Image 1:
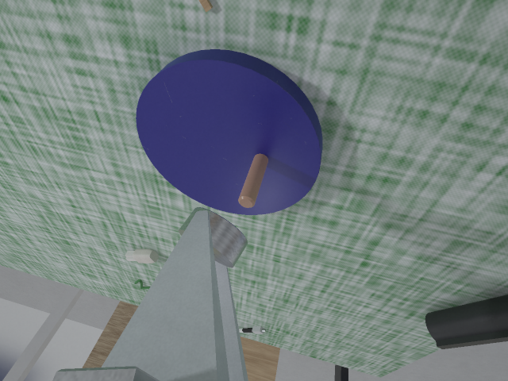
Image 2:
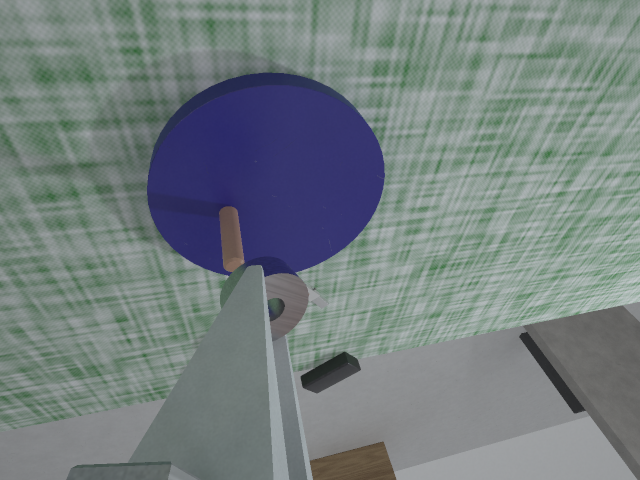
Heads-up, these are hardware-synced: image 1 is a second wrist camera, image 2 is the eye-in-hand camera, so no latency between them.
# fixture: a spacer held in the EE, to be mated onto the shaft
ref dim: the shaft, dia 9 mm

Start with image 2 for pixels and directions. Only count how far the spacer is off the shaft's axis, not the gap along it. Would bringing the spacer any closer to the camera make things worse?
Yes

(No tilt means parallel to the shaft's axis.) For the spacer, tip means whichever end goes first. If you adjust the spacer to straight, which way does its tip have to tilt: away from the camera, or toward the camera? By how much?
Toward the camera, 14 degrees

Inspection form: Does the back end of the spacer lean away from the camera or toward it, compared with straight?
The back end leans 14° toward the camera.

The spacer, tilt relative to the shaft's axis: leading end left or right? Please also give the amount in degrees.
Left, 16°

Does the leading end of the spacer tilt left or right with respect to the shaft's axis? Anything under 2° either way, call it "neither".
Left
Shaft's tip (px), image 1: (245, 203)
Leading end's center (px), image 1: (221, 226)
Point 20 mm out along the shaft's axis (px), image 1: (235, 234)
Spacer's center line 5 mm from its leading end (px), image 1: (215, 234)
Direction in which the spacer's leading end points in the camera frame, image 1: [0.51, -0.75, 0.42]
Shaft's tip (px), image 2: (234, 266)
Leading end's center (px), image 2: (258, 290)
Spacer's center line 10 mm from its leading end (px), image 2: (268, 305)
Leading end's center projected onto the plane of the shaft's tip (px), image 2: (253, 261)
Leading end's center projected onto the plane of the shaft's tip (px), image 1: (230, 202)

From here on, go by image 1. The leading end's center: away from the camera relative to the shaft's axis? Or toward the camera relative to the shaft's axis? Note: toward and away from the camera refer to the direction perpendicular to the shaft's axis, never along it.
Away

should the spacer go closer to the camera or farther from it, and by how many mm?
closer to the camera, 3 mm
